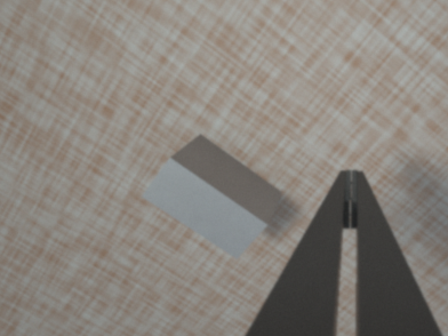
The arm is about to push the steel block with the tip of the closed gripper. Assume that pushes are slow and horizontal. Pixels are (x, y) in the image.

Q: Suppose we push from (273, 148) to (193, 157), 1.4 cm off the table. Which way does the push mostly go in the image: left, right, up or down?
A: left

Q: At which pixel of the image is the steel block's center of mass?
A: (218, 193)

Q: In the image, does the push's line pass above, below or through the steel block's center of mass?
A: Above it

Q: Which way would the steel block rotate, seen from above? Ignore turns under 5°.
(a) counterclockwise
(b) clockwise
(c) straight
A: a
